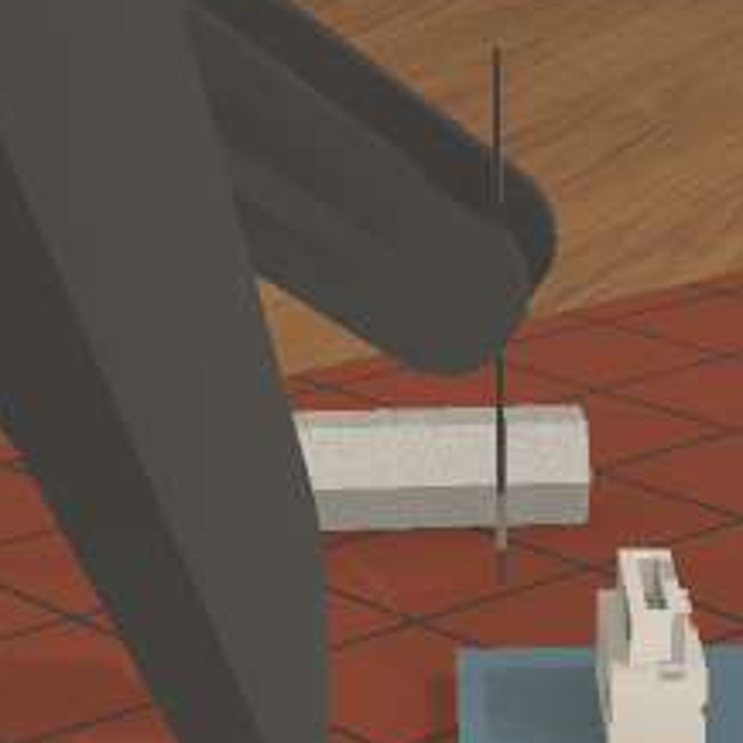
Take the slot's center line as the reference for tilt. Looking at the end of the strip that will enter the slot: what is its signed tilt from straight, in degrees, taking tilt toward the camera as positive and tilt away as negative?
-12°
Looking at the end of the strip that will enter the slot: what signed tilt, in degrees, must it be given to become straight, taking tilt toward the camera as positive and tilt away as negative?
12°
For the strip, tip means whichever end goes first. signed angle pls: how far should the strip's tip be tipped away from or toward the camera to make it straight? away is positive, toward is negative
-12°
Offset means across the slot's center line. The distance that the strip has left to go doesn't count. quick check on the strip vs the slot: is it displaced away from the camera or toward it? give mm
away from the camera, 4.9 mm
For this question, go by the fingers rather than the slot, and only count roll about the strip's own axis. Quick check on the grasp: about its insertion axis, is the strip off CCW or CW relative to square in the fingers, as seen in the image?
CCW
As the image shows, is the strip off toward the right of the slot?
No
